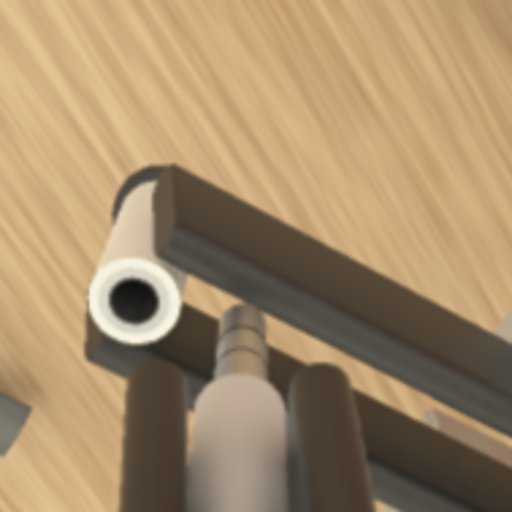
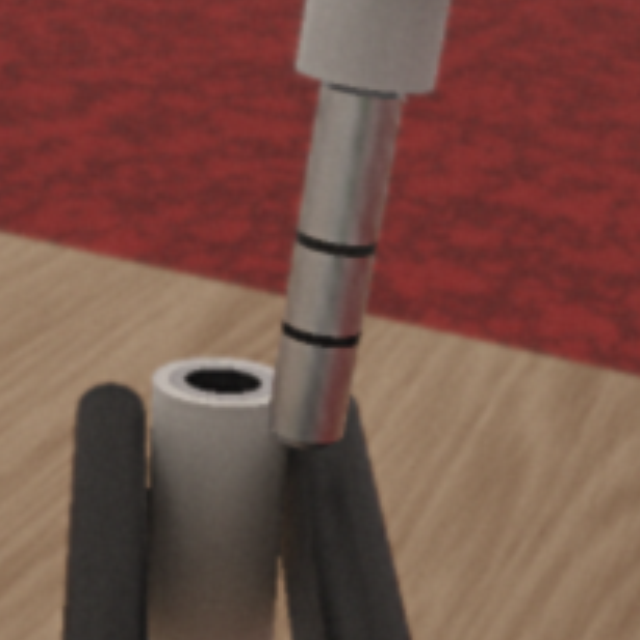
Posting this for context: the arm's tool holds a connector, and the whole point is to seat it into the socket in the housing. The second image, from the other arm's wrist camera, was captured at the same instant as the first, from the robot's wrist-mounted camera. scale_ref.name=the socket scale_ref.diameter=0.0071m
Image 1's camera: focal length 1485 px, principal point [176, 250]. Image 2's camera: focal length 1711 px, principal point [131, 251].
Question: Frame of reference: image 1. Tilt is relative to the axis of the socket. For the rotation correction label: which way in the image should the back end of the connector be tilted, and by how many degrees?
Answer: Left, 2°
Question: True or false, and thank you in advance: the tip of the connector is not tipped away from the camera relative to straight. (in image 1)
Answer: False
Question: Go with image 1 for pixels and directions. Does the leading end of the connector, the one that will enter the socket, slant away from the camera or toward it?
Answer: away
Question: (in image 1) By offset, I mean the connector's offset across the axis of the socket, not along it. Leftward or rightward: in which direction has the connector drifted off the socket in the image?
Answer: Rightward
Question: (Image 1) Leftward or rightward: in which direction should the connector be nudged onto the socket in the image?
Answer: Leftward
